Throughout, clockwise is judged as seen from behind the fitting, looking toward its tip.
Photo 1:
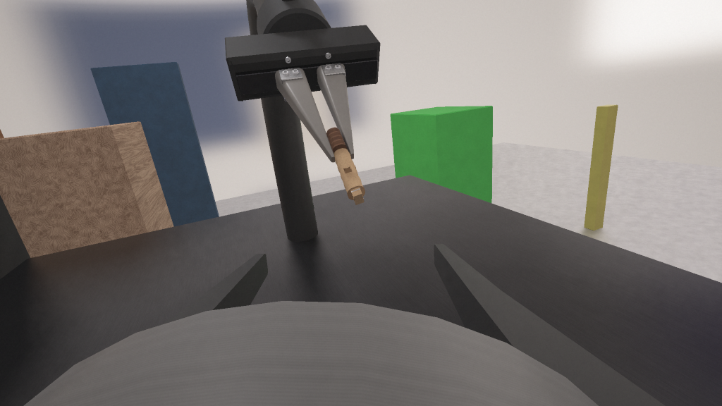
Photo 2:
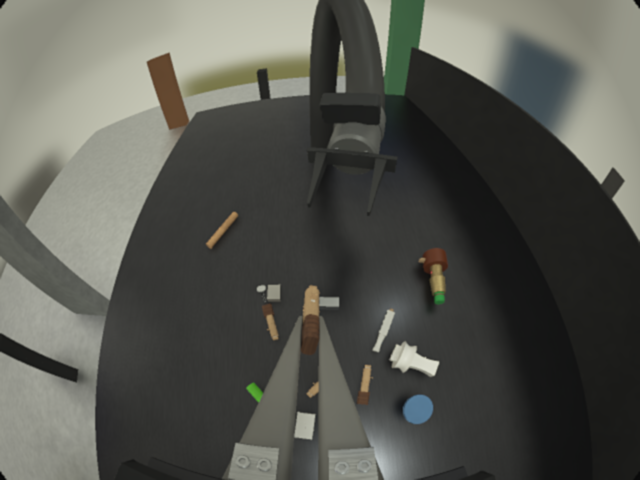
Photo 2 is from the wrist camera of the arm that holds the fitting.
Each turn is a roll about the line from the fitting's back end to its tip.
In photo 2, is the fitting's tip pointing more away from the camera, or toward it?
Away

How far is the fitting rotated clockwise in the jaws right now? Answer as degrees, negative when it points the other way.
12
